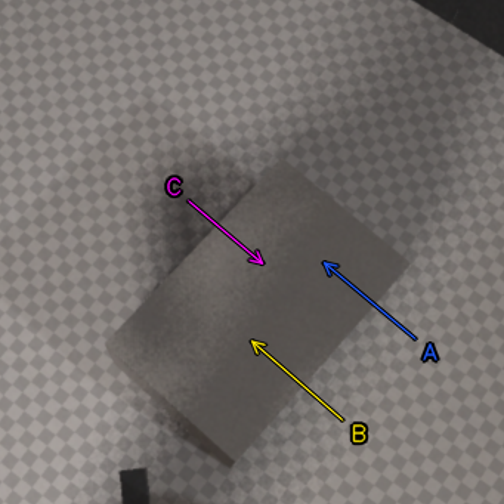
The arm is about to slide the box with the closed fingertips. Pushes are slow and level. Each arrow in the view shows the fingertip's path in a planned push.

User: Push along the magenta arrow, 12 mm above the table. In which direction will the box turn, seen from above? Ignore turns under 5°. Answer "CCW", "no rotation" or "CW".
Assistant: CW
